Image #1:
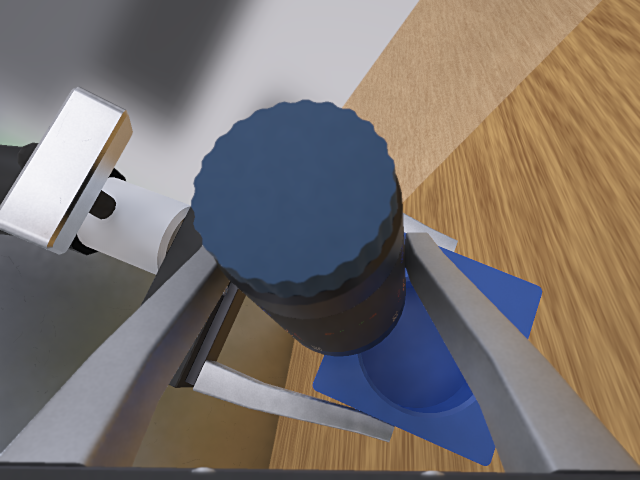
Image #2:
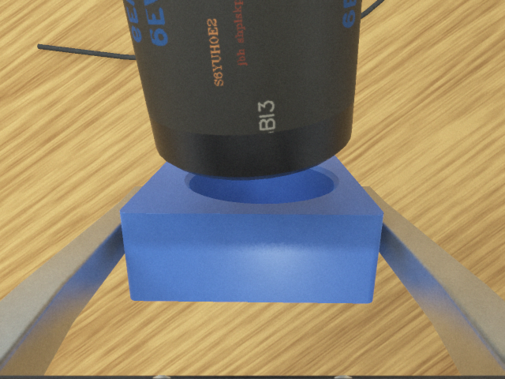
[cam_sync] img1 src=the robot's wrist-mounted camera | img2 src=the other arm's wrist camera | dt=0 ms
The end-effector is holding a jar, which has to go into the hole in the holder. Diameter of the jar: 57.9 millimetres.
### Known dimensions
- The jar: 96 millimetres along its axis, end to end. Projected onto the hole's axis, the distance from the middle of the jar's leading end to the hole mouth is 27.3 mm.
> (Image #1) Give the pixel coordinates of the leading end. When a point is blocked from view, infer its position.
(340, 291)

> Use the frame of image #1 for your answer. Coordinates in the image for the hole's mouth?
(426, 343)

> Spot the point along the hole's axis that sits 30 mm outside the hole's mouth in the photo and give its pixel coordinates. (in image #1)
(441, 340)

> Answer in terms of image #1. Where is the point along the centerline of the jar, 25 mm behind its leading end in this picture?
(332, 273)

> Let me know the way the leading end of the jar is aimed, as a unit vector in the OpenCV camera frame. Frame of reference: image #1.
[0.18, 0.39, 0.90]

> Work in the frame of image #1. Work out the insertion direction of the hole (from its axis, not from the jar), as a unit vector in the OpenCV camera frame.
[0.00, 0.26, 0.97]

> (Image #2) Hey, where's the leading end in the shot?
(253, 136)

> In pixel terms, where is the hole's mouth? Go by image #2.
(261, 176)

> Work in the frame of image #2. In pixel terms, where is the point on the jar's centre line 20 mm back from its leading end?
(248, 68)

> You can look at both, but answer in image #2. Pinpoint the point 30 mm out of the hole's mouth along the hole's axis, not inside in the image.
(262, 109)

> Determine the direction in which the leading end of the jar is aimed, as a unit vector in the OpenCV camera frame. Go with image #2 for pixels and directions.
[0.07, 0.85, 0.52]

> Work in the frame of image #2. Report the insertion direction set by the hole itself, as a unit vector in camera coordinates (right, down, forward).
[0.00, 0.95, 0.32]

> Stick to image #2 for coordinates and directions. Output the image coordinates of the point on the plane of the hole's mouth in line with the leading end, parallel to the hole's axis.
(253, 218)

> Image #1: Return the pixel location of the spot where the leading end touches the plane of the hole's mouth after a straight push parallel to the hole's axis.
(338, 299)

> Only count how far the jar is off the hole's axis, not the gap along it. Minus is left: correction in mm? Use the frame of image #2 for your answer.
3.1 mm

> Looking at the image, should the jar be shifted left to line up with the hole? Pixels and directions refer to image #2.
No

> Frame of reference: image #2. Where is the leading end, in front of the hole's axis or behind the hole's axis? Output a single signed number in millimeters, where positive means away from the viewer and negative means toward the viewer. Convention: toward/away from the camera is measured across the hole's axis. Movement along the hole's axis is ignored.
-48.1

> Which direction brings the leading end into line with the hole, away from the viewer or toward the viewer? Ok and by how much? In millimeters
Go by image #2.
48.1 mm away

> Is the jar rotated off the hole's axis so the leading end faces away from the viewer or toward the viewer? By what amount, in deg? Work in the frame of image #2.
13 deg away
